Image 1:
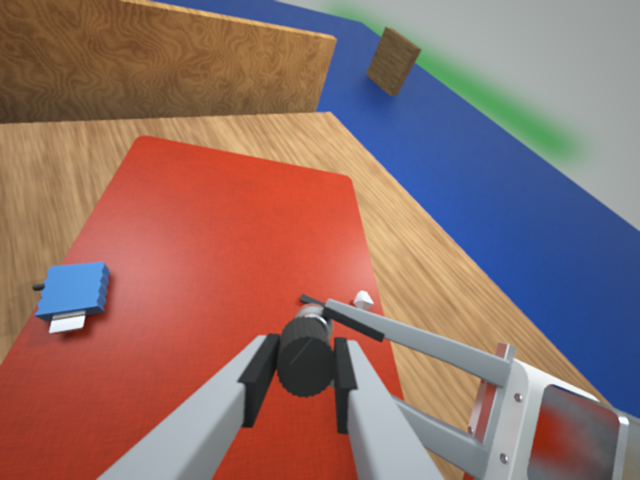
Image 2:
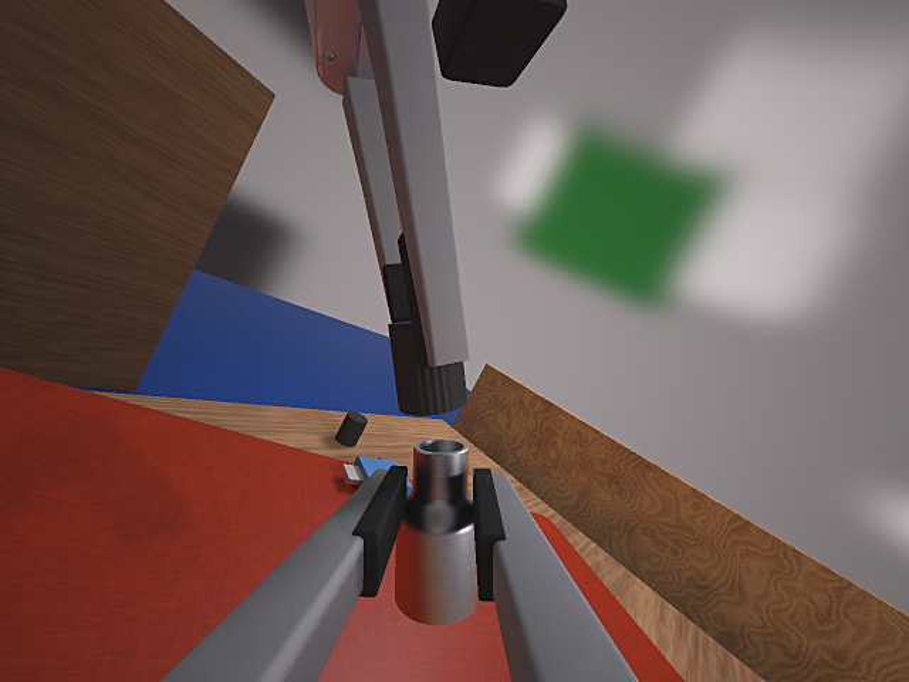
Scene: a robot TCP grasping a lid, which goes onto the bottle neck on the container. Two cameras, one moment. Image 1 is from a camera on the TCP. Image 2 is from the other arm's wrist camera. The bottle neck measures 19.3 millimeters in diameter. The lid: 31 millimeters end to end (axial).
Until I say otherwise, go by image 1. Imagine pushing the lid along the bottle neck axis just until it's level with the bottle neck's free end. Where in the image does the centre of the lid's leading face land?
(303, 334)

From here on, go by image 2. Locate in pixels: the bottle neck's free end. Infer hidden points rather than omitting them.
(441, 445)

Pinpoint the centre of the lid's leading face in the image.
(433, 404)

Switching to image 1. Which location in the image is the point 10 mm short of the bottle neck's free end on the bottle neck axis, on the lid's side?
(313, 335)

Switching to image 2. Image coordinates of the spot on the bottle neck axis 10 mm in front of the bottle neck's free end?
(441, 417)

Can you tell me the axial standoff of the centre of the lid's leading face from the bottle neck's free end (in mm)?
13.6 mm

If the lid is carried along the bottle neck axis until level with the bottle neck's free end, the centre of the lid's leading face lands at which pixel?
(432, 442)

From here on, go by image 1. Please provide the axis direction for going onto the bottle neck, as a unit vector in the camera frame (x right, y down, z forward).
[-0.05, 0.21, 0.98]

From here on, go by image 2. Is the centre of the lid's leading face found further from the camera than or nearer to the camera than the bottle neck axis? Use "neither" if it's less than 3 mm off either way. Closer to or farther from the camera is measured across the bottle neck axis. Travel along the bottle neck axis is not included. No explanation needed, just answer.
Further

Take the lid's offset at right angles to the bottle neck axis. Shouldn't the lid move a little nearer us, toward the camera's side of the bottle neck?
Yes

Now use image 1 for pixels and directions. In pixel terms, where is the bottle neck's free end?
(312, 332)

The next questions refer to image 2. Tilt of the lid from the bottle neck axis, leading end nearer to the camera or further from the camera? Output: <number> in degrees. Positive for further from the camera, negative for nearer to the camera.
7

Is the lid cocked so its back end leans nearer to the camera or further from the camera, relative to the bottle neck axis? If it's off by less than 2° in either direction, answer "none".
Nearer

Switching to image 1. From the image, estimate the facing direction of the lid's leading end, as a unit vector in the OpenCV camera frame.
[-0.12, 0.04, 0.99]

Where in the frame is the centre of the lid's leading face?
(303, 339)

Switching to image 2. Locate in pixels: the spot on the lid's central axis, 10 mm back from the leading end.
(430, 377)

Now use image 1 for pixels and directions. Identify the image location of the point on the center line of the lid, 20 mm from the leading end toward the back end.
(305, 355)
